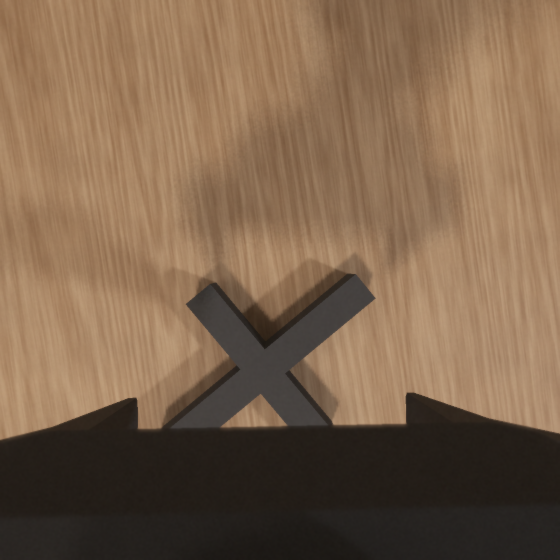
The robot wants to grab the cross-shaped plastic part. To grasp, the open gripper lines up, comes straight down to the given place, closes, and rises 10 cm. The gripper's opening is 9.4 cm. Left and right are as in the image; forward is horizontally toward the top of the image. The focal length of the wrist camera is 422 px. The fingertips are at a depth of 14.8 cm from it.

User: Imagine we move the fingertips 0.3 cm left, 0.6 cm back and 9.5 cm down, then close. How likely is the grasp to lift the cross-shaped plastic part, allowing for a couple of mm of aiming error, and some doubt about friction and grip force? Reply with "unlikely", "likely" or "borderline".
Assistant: likely
